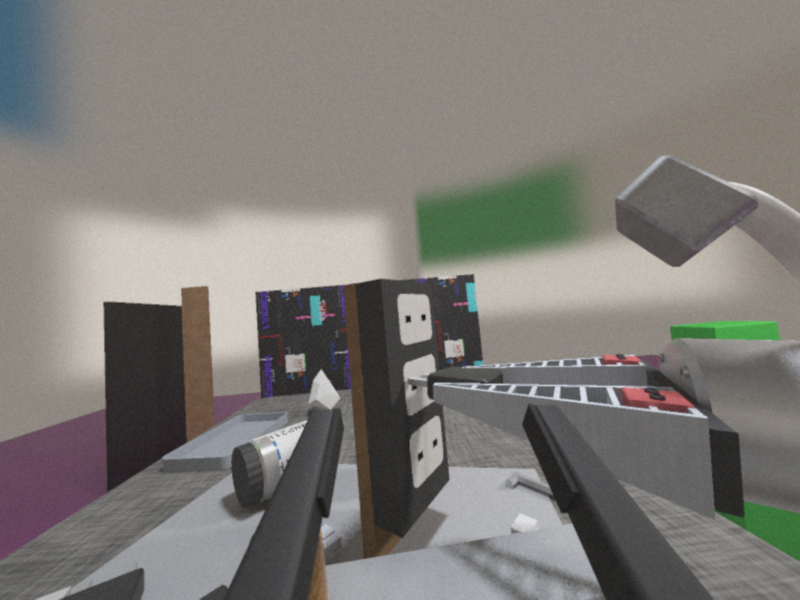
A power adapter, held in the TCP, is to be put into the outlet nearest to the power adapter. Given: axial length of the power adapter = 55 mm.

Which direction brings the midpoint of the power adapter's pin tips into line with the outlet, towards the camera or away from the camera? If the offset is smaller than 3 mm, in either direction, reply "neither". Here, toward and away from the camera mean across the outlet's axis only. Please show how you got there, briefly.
Tip at (416, 378), outlet at (422, 382)
Gap along the axis ≈ 1.1 mm
Pushed straight in, it lands at (415, 378)
Its miss has a component of 6.7 px towards the camera
Scale that way ≈ 0.71 px/mm
Offset = 6.7 / 0.71 = 9.4 mm
Answer: Away
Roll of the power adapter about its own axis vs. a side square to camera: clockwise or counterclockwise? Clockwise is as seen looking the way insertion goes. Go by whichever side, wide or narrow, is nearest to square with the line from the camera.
Counterclockwise
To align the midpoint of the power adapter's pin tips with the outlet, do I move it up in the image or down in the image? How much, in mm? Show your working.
Tip at (416, 378), outlet at (422, 382)
Gap along the axis ≈ 1.1 mm
Pushed straight in, it lands at (415, 378)
Its miss has a component of 3.9 px up in the image
Scale that way ≈ 1.43 px/mm
Offset = 3.9 / 1.43 = 2.7 mm
Answer: Down, 2.7 mm
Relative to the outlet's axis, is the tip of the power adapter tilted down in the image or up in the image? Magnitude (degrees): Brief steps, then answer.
Tip at (416, 378)
20 mm back along its center line: (443, 381)
If it were straight, that would be at (442, 380)
The difference has a component of 1.2 px down in the image
At about 1.54 px/mm, that's 1.2 / 1.54 = 0.8 mm
Its back end leans asin(0.8 / 20) = 2° that way, so its tip points up in the image
Answer: Up, 2°
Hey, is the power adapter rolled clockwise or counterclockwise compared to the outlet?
Clockwise
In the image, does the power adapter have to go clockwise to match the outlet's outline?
No.
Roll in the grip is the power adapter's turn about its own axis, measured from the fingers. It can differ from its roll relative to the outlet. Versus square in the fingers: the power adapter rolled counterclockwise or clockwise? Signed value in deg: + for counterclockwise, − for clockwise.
-5
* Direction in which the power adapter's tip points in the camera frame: [-0.85, 0.05, 0.53]
